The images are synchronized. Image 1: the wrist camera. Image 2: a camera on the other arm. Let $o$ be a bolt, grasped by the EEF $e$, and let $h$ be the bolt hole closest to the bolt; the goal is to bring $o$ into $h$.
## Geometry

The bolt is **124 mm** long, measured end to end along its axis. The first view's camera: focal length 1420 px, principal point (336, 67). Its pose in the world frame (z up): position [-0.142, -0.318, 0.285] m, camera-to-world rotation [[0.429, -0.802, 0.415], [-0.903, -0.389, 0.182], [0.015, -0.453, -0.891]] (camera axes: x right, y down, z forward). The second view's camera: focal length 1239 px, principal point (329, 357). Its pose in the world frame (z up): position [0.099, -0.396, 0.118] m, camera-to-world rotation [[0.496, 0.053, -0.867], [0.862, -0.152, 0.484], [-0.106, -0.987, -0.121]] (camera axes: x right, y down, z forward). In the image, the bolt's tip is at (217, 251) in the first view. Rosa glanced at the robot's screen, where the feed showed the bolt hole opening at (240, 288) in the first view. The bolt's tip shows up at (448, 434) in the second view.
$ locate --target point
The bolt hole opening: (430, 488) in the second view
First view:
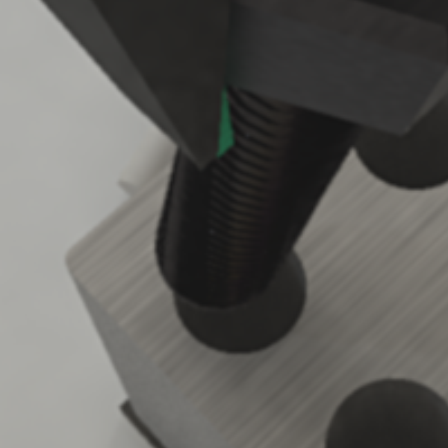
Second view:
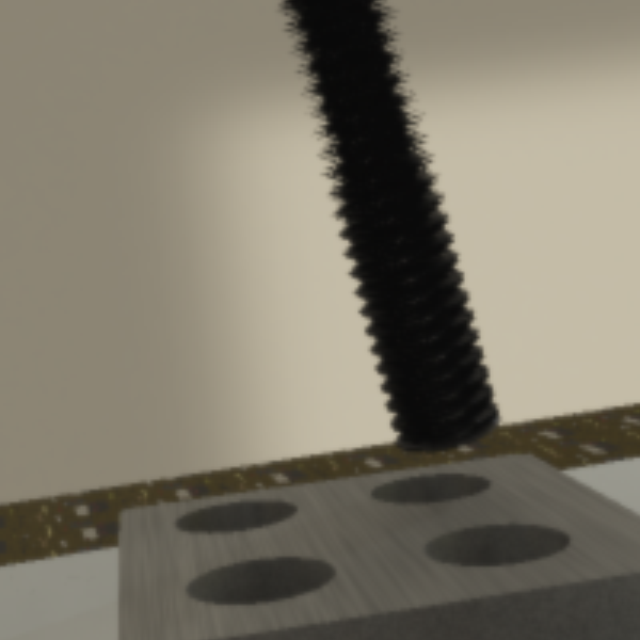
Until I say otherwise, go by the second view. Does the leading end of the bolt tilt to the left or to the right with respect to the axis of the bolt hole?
Right
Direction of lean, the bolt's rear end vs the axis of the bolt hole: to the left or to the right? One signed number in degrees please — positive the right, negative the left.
-9
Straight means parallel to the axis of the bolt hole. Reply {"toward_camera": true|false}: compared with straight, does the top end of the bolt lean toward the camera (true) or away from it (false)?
{"toward_camera": true}
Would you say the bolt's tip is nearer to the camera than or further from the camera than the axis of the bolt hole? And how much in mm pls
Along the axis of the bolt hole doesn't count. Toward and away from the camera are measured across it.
1 mm further
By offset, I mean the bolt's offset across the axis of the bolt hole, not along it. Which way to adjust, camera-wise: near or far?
Near.
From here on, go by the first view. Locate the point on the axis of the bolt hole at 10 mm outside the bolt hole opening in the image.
(237, 267)
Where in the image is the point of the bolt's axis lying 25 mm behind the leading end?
(235, 205)
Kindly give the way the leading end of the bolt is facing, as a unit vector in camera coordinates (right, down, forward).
[-0.18, 0.37, 0.91]
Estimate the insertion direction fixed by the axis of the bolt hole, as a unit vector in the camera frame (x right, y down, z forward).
[-0.02, 0.45, 0.89]
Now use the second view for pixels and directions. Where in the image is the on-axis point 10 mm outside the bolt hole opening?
(424, 433)
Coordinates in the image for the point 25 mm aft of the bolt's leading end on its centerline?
(413, 301)
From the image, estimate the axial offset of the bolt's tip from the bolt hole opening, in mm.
9
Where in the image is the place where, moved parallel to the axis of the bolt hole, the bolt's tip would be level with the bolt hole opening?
(453, 484)
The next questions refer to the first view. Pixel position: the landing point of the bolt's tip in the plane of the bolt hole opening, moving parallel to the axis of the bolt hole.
(220, 270)
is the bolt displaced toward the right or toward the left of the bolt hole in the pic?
toward the left
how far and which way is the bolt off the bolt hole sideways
3 mm left
